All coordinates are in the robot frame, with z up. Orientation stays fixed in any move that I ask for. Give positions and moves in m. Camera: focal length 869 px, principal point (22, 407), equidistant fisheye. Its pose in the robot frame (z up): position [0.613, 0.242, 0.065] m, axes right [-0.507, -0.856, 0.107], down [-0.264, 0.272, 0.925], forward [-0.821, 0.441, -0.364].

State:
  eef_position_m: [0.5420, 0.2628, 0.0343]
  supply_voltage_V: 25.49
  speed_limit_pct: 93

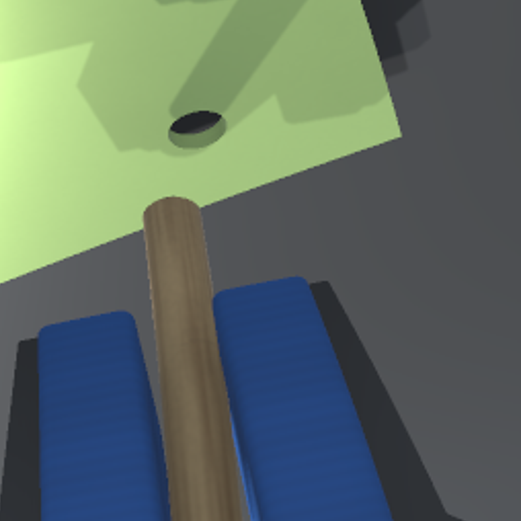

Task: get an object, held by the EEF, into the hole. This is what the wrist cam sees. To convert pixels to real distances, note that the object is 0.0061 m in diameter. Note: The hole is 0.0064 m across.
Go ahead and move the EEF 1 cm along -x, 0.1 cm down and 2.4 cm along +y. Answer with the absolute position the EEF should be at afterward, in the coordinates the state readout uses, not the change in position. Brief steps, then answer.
Now at [0.5420, 0.2628, 0.0343]
Move by [-0.0100, 0.0240, -0.0010]
x: 0.5420 - 0.0100 = 0.5320
y: 0.2628 + 0.0240 = 0.2868
z: 0.0343 - 0.0010 = 0.0333
Final answer: [0.5320, 0.2868, 0.0333]
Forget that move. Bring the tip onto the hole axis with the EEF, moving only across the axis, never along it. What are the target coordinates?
[0.5436, 0.2575, 0.0343]
